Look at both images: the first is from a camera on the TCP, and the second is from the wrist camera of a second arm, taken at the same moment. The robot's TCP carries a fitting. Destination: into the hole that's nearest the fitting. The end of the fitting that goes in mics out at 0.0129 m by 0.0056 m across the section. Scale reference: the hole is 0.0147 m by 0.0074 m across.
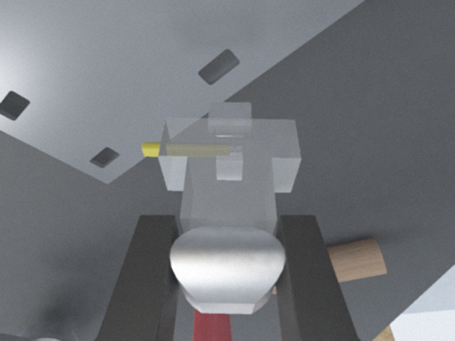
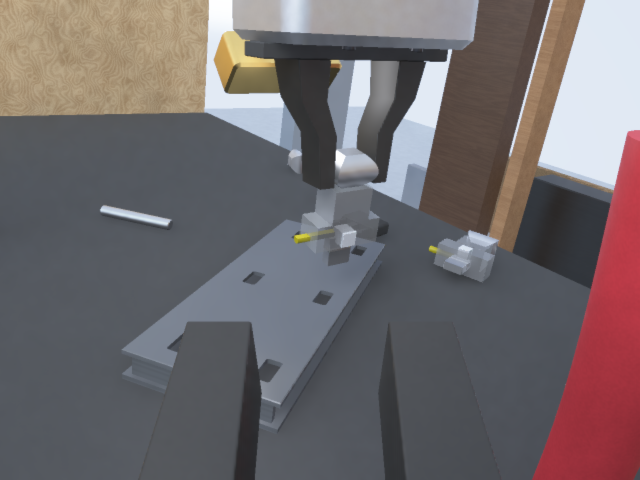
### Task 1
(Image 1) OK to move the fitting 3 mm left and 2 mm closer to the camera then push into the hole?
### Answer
No. Swing the fitting's back end 4 degrees right and 3 degrees closer to the camera, pivoting on its tip. Turn it 40 degrees counterclockwise, as seen from its back end. Then make that move, and guide it straight in.
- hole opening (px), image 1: [218, 67]
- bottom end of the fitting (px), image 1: [230, 108]
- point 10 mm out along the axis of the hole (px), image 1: [219, 84]
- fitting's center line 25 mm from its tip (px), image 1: [229, 173]
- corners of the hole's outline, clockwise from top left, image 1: [196, 73], [227, 47], [241, 62], [210, 86]
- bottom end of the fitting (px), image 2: [335, 261]
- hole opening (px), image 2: [323, 297]
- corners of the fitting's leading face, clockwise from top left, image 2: [322, 261], [342, 256], [348, 261], [327, 266]
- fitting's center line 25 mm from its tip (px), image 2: [341, 217]
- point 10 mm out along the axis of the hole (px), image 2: [325, 280]
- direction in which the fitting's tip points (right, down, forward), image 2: [-0.10, 0.88, 0.47]
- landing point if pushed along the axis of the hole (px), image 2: [329, 298]
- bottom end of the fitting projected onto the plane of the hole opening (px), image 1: [227, 71]

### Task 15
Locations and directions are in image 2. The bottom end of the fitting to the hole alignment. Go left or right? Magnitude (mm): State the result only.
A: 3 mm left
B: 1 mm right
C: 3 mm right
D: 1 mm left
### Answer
A

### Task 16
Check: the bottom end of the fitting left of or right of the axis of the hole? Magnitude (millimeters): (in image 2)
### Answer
3 mm right
